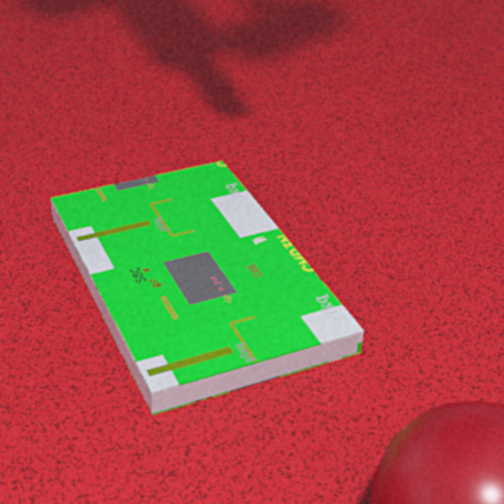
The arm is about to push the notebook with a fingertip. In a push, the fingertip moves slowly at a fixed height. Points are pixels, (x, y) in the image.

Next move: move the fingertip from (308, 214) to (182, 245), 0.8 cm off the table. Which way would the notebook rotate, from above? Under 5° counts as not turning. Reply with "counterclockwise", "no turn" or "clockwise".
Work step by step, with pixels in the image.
In the image, it goes mostly left.
The center of mass is at (192, 268).
The push's line passes above the center of mass.
Pushing left, above the center of mass, turns it counterclockwise.
Answer: counterclockwise
